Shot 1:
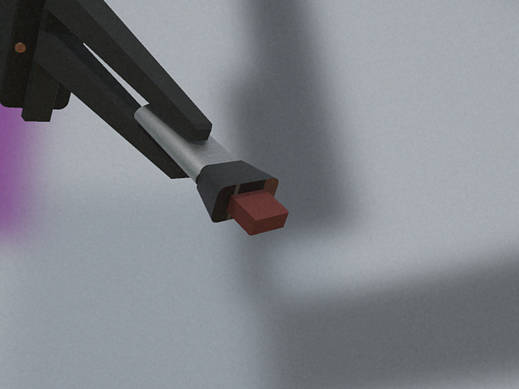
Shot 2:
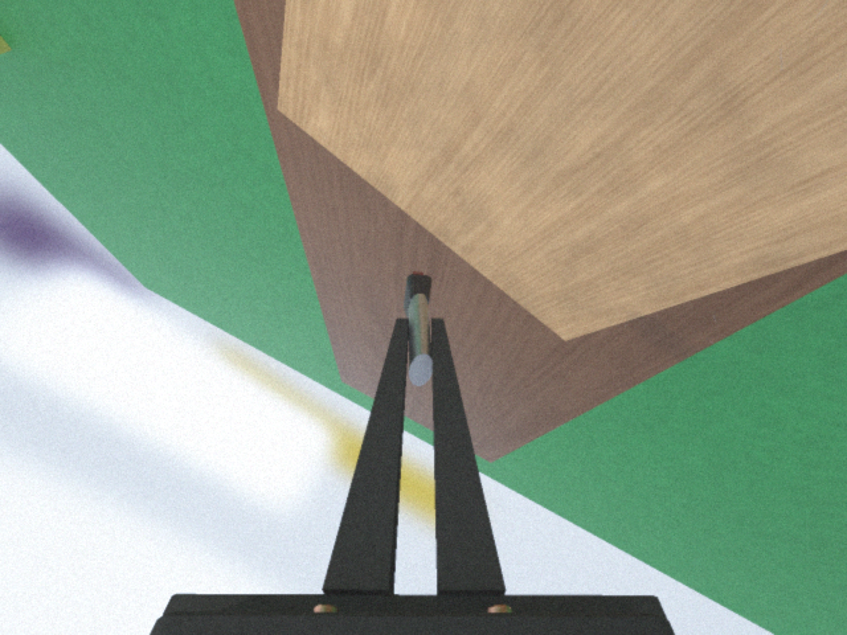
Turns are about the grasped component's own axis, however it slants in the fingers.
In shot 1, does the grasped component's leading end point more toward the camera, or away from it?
Toward

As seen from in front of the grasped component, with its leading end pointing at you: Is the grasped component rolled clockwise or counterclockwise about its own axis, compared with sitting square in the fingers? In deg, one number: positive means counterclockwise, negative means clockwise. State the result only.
8

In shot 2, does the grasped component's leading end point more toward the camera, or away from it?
Away
